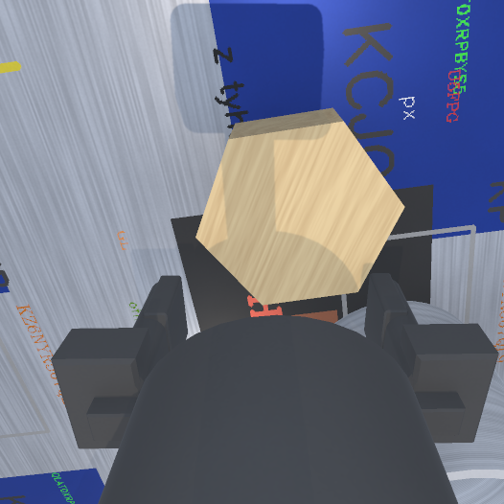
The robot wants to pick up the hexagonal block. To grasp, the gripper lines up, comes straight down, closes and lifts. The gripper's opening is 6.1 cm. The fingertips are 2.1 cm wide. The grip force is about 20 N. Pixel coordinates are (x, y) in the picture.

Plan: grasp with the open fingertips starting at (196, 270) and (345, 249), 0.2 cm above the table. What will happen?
A finger hits the hexagonal block on the way in.
